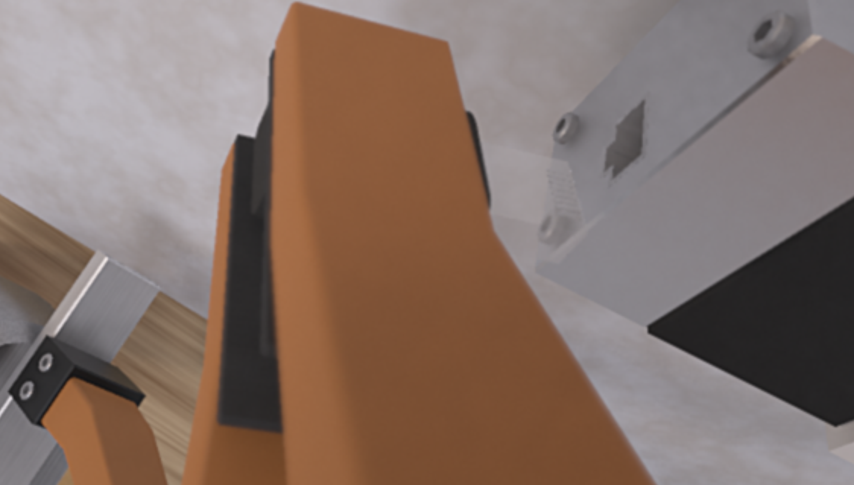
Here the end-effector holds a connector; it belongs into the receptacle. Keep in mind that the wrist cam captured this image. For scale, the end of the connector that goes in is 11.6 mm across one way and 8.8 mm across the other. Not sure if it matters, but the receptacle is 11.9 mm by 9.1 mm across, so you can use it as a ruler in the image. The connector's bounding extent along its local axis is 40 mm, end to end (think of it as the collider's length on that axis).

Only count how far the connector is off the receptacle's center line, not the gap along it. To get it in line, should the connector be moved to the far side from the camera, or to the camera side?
To the far side from the camera, 18.4 mm.
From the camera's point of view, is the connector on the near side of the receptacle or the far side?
The near side.
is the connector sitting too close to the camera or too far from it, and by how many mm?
too close to the camera, 18.4 mm
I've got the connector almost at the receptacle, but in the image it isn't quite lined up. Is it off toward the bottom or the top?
bottom
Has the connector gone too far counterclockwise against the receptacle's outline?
Yes
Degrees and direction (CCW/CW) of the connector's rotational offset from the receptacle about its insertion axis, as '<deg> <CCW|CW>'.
4 CCW
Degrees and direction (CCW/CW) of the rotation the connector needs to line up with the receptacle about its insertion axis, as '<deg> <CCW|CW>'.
4 CW
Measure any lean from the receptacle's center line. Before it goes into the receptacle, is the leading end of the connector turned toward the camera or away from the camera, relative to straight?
away
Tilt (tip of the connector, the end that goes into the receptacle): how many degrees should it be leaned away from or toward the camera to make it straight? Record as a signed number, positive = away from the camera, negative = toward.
-13°
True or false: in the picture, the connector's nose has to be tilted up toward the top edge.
False
